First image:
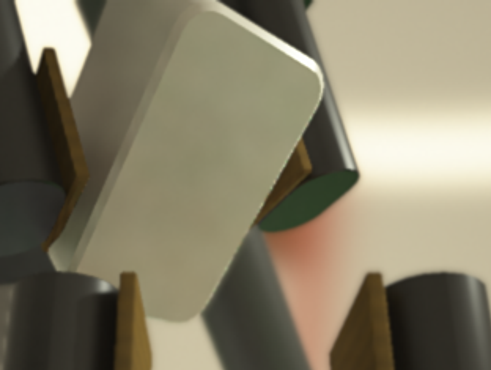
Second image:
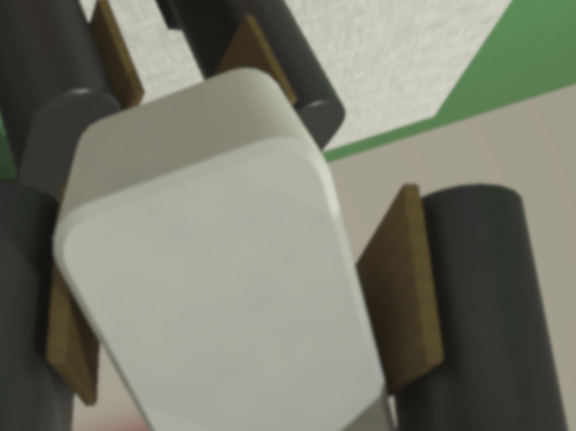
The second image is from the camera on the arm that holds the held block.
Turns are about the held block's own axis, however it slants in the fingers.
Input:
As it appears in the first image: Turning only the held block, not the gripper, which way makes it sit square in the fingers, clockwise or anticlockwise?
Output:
Anticlockwise
